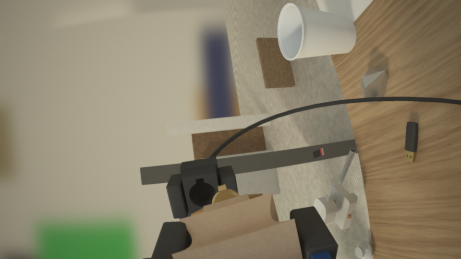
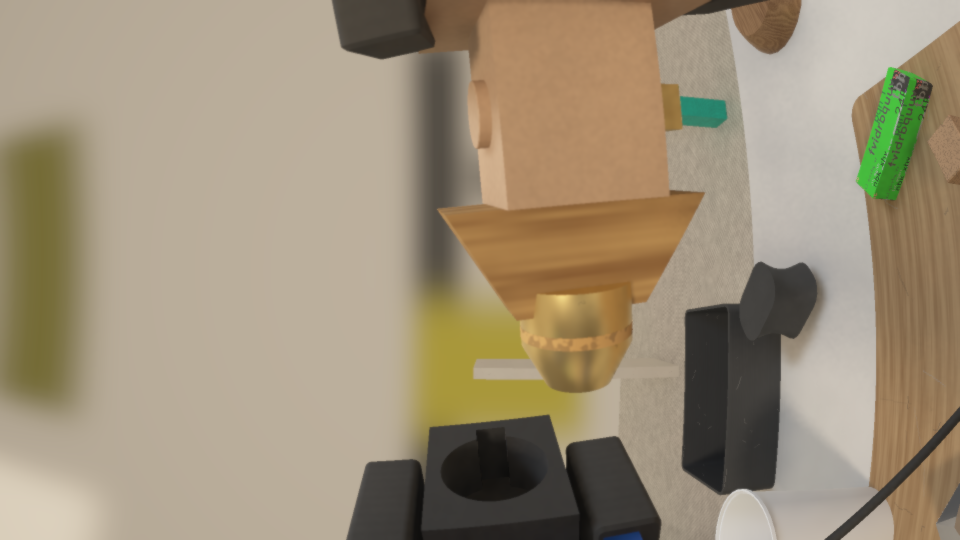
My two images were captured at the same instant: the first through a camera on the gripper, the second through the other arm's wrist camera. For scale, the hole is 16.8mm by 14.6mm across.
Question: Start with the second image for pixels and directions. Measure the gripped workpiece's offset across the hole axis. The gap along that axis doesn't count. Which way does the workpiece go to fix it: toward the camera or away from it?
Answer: Toward the camera, 2.0 mm.
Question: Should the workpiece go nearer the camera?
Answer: Yes
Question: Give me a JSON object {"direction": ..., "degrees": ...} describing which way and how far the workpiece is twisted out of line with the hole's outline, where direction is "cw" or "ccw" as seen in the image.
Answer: {"direction": "ccw", "degrees": 7}
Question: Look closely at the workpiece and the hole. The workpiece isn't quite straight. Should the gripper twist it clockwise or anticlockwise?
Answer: clockwise
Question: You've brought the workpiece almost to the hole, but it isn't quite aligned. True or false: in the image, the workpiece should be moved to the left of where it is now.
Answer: True
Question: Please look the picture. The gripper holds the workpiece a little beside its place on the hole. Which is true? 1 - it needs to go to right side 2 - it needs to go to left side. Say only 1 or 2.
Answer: 2
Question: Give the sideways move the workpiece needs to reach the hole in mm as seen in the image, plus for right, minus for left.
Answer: -11.6 mm
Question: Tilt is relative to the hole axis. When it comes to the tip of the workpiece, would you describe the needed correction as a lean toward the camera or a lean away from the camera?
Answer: Away
